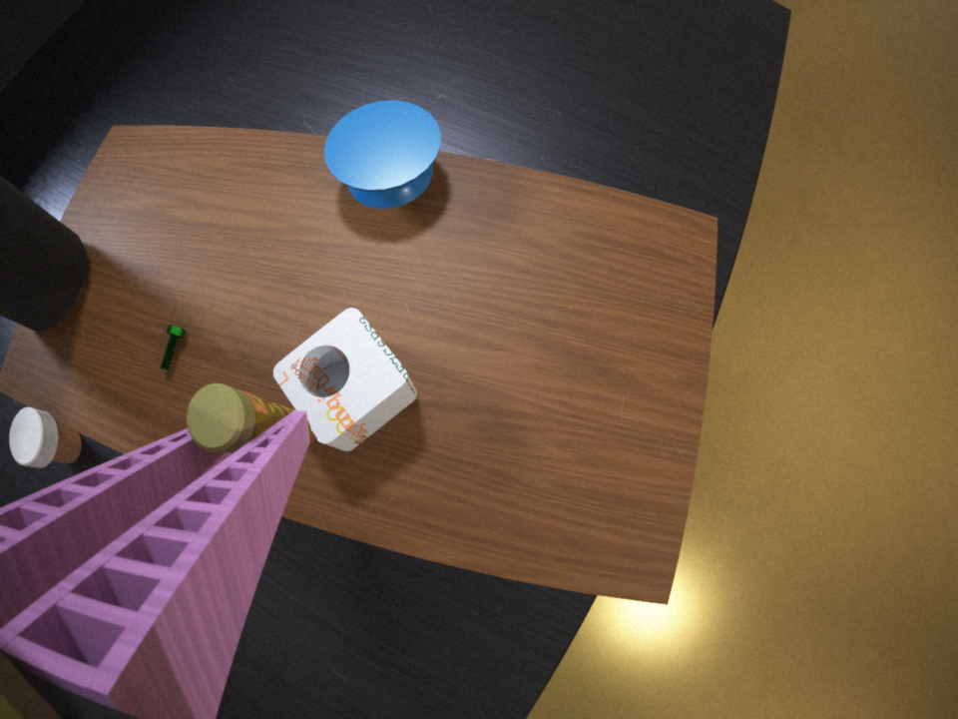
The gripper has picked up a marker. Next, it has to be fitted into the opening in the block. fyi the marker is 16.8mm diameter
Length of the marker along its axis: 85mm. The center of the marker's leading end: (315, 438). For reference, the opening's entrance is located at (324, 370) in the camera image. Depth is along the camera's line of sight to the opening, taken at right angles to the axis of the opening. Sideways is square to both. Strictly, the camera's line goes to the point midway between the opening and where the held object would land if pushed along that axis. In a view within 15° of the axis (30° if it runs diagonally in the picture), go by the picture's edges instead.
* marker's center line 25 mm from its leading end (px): (294, 434)
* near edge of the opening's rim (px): (345, 384)
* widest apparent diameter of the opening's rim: 54 px
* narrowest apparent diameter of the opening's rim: 49 px
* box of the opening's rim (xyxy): [299, 345, 349, 397]
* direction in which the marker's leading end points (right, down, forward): [-0.01, 0.21, 0.98]
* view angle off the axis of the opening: 21.9 deg
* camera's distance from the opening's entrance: 23.0 cm
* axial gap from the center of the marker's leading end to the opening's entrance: 17.8 mm
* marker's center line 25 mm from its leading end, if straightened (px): (294, 430)
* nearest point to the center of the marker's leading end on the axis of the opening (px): (312, 360)
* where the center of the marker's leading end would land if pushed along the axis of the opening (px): (327, 443)
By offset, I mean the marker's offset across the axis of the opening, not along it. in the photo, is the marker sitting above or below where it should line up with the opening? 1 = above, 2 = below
2
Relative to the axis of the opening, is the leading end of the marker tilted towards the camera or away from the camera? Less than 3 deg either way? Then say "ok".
ok
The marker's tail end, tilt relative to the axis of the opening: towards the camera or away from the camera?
towards
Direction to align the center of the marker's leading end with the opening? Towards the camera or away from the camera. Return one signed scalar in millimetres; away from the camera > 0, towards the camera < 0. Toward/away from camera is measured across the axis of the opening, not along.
19.0
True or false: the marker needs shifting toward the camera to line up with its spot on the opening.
False
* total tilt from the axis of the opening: 3.3 deg
